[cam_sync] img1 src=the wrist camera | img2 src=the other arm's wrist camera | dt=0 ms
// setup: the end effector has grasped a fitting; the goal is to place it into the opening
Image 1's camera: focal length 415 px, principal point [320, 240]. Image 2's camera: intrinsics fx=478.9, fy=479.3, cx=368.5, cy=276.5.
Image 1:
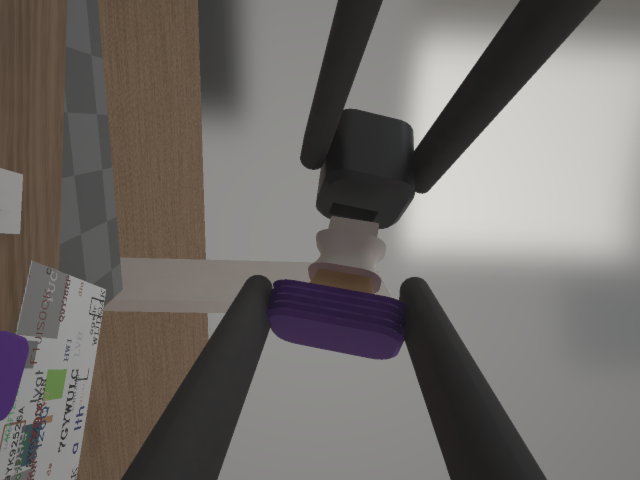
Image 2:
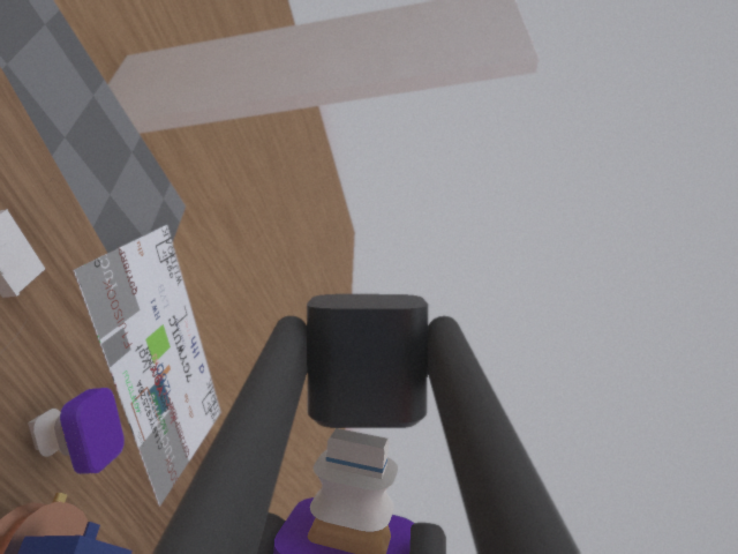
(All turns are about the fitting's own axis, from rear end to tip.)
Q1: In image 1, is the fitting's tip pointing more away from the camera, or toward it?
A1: away

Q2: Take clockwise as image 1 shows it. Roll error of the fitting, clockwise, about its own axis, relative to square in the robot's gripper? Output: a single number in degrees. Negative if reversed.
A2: 0
